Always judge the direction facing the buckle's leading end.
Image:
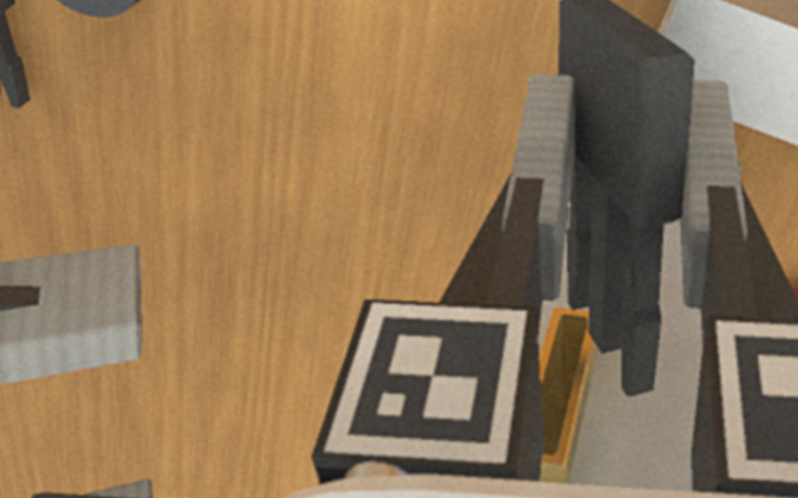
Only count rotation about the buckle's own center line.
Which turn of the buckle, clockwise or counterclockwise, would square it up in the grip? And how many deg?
counterclockwise, 26°

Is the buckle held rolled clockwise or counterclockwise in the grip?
clockwise
